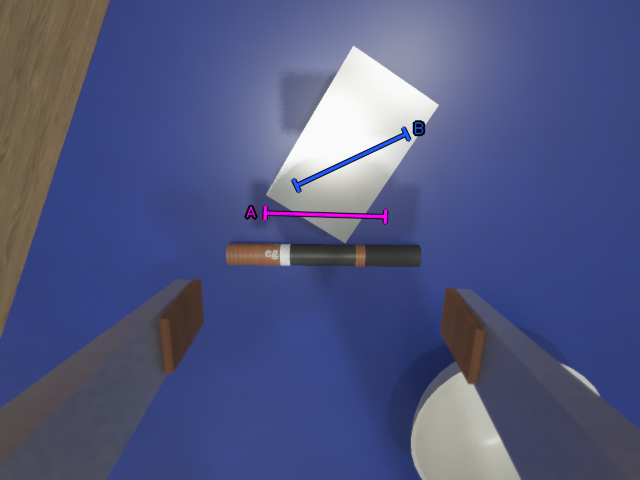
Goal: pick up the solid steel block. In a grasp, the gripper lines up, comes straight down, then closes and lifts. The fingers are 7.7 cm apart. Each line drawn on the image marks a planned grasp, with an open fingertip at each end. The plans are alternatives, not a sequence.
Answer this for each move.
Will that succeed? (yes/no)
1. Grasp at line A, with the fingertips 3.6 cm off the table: no
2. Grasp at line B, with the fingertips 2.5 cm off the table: no
